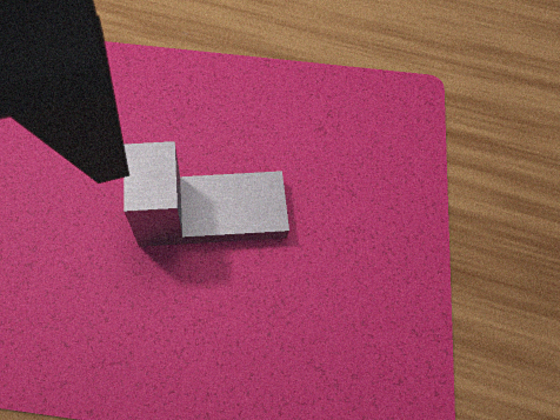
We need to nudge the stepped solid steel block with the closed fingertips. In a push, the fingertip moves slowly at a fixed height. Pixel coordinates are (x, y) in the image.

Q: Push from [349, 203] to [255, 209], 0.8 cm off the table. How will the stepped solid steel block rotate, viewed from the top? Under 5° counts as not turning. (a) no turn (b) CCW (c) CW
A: a
